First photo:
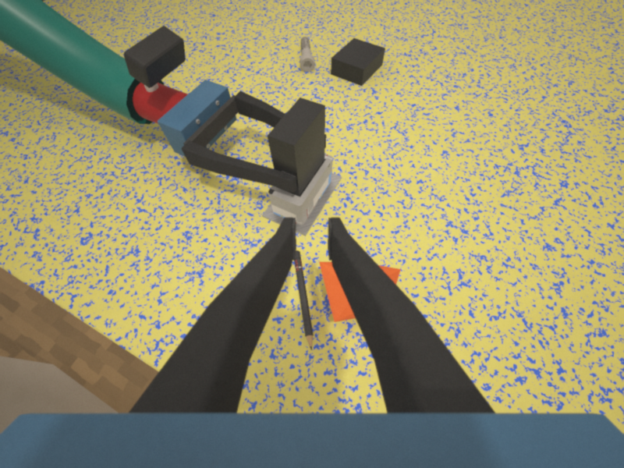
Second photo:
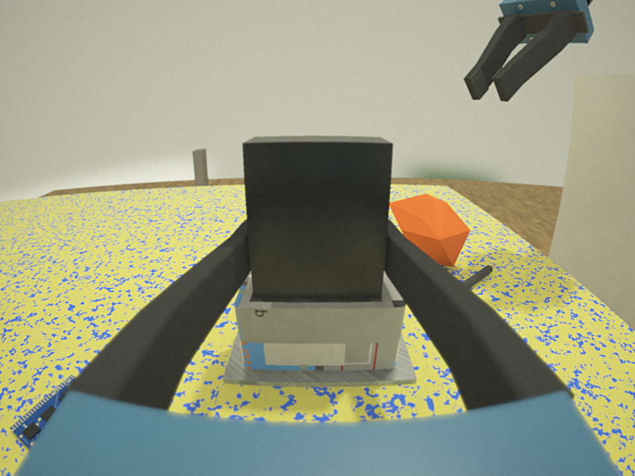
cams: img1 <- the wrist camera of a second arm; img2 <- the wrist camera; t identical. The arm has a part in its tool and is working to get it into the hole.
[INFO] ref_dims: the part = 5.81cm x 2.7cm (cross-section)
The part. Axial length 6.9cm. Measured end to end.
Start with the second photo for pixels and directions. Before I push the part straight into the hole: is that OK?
Yes. It's lined up and straight, so guide it straight in.
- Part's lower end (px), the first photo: (301, 172)
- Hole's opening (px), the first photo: (302, 172)
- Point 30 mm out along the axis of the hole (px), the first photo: (300, 152)
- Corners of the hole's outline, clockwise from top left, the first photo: (303, 150), (326, 159), (300, 197), (276, 187)
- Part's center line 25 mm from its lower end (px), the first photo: (300, 155)
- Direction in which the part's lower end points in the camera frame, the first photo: [0.03, 0.50, 0.86]
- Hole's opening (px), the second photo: (316, 286)
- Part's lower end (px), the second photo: (317, 284)
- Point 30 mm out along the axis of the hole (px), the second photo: (316, 228)
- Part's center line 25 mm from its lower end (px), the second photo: (317, 236)
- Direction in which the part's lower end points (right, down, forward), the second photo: [0.00, 0.93, 0.37]
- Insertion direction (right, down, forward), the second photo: [0.00, 0.93, 0.37]
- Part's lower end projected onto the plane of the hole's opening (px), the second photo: (317, 286)
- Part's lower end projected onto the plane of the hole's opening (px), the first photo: (301, 173)
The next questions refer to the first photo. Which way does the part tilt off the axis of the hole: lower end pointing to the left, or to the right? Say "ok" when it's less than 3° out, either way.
ok
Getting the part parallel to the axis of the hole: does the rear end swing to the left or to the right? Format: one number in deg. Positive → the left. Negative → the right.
0
